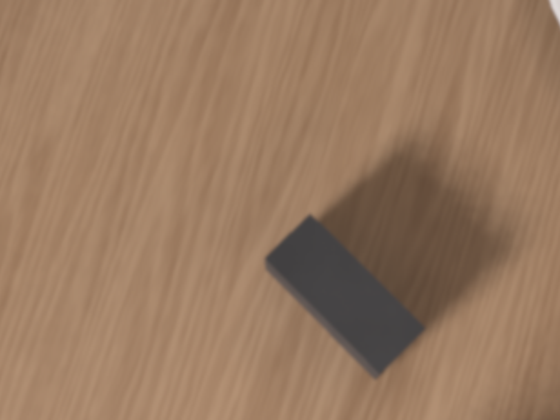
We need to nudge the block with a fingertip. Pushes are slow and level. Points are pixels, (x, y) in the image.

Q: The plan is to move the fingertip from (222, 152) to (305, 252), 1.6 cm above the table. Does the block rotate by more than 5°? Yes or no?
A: No
